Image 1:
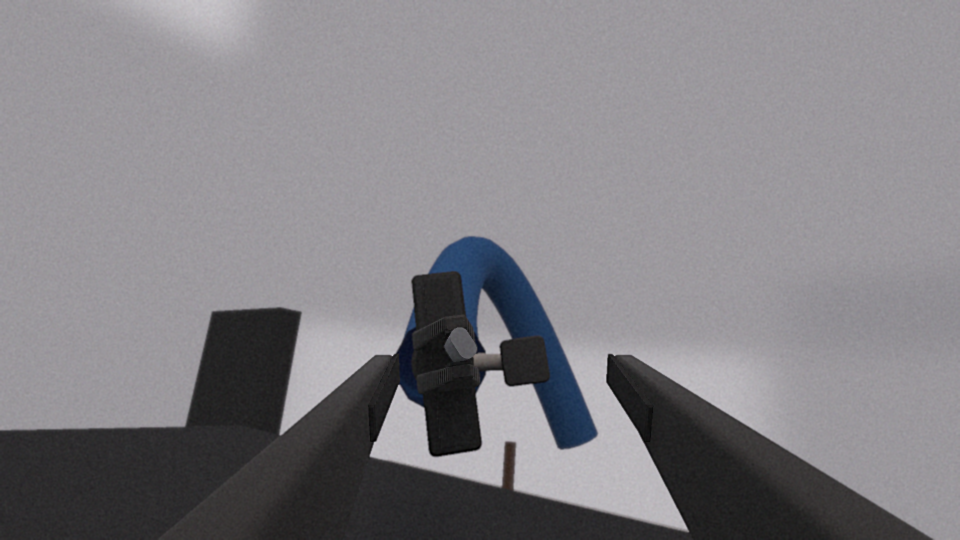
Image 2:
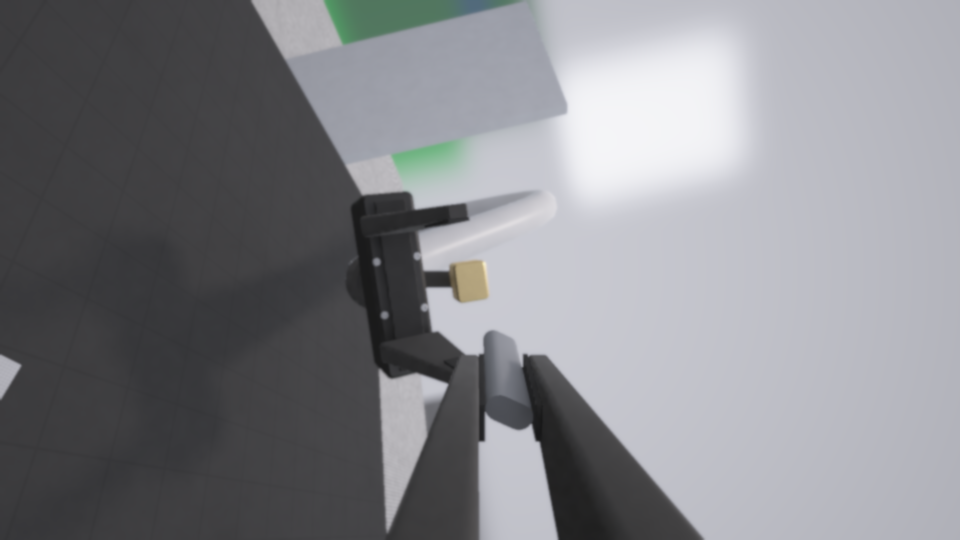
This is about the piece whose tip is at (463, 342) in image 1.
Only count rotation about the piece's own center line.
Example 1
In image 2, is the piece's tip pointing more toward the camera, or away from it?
away
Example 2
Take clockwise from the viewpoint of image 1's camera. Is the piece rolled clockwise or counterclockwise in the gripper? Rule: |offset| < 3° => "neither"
counterclockwise
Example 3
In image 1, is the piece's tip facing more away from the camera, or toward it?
toward
